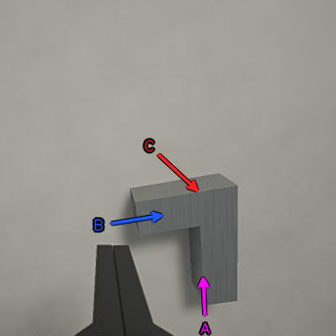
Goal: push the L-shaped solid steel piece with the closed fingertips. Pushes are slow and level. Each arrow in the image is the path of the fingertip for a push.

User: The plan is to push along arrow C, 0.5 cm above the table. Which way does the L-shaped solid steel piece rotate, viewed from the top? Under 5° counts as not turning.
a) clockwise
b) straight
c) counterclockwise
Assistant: a
